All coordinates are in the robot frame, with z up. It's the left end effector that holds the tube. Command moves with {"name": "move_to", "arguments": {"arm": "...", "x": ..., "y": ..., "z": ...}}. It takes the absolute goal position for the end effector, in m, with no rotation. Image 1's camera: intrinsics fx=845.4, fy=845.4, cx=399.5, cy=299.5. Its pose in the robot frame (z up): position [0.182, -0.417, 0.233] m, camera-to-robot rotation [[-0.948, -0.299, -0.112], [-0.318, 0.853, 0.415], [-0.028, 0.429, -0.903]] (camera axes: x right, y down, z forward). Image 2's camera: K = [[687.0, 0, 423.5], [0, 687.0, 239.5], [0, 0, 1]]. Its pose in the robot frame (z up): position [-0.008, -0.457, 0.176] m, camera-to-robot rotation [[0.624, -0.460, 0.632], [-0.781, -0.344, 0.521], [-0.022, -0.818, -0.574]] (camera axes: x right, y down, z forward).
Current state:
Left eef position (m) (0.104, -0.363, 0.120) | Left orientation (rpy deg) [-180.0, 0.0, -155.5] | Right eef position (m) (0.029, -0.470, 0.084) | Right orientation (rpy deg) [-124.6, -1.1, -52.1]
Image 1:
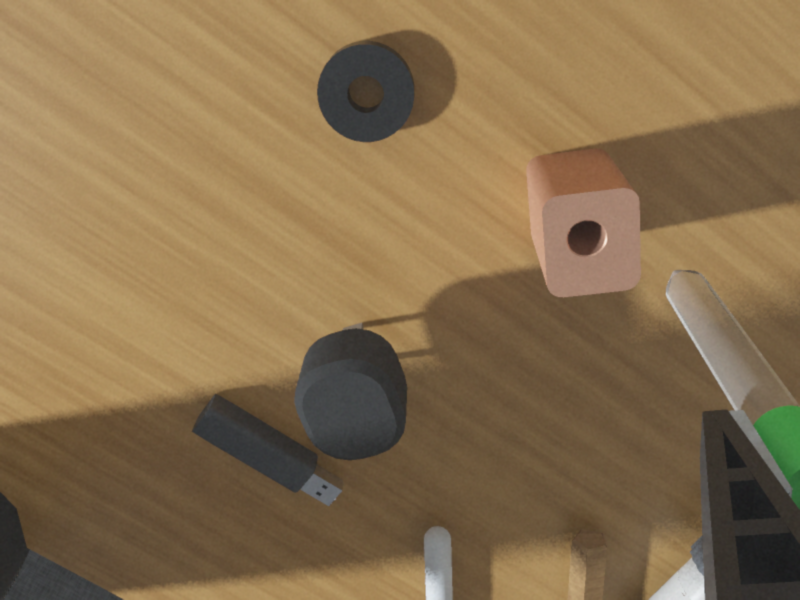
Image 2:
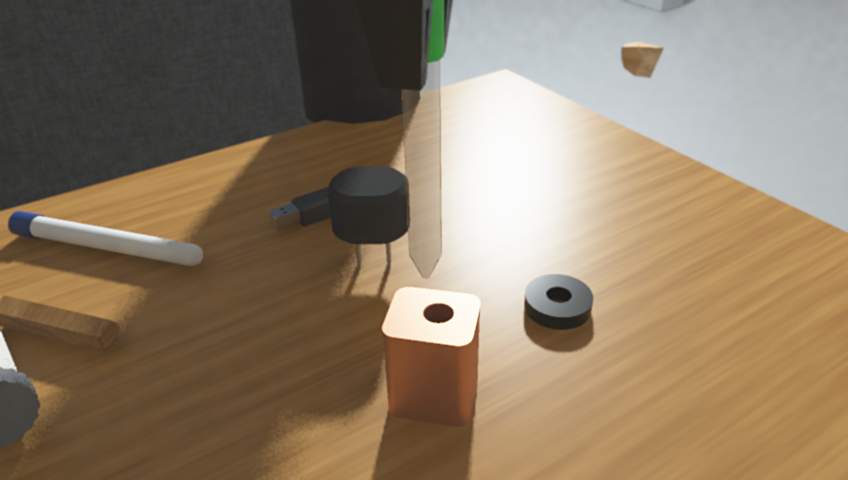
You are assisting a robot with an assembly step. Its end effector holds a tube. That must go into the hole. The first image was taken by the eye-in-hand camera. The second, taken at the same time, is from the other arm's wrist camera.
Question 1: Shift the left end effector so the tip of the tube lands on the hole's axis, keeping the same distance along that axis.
{"name": "move_to", "arguments": {"arm": "left", "x": 0.118, "y": -0.356, "z": 0.120}}
